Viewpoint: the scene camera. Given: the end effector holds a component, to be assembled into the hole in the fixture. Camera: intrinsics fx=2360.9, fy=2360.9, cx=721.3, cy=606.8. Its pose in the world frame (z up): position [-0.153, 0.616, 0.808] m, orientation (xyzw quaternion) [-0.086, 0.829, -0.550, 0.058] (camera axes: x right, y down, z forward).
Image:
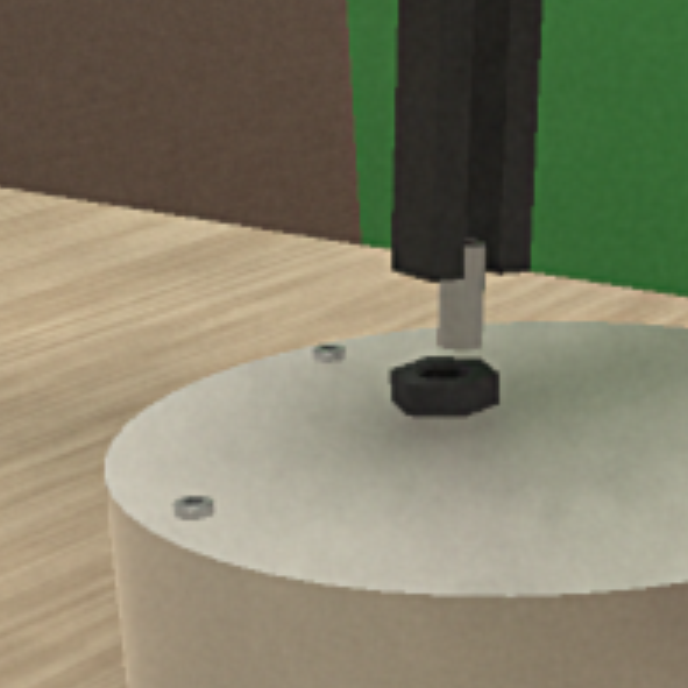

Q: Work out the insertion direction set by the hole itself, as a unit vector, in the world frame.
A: [0.00, 0.00, -1.00]
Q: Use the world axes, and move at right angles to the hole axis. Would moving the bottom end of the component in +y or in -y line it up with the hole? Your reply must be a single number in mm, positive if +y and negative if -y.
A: 6.6
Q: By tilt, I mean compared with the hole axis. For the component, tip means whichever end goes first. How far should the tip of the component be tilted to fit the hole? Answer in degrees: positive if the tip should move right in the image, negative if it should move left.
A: +5°
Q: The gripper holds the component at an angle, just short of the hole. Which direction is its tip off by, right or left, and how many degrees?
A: Left, 5 degrees
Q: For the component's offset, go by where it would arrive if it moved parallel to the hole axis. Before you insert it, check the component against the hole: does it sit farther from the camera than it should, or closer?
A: Farther
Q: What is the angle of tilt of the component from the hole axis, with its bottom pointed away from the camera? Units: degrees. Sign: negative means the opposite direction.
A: -4
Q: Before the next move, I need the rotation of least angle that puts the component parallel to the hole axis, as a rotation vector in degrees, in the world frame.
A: [-5, 3, 0]
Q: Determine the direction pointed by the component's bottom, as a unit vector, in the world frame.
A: [0.06, 0.08, -0.99]
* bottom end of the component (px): (459, 345)
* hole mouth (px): (444, 371)
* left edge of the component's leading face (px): (436, 344)
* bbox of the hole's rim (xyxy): [419, 363, 468, 378]
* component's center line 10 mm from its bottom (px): (461, 283)
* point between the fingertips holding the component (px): (461, 271)
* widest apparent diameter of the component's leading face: 45 px
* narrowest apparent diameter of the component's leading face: 10 px
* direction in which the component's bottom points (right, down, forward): [-0.07, 0.94, 0.32]
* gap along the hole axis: 2.3 mm
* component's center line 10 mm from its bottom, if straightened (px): (456, 283)
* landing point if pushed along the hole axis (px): (460, 359)
